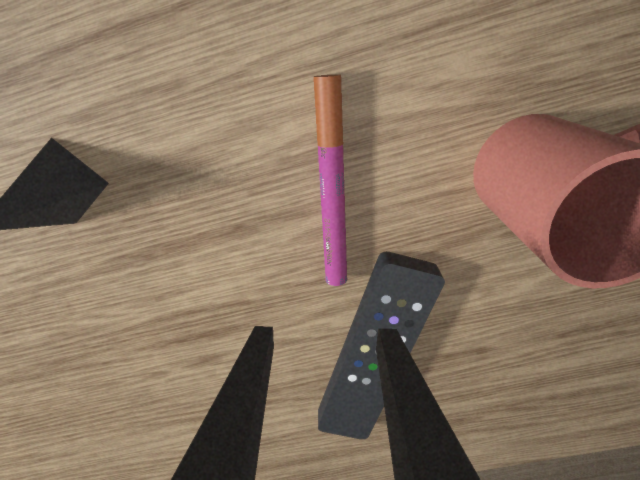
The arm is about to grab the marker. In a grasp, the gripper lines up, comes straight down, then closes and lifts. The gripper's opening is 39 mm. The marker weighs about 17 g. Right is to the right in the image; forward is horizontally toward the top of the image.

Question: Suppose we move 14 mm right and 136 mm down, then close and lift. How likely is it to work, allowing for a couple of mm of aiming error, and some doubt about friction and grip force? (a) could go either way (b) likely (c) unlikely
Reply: b
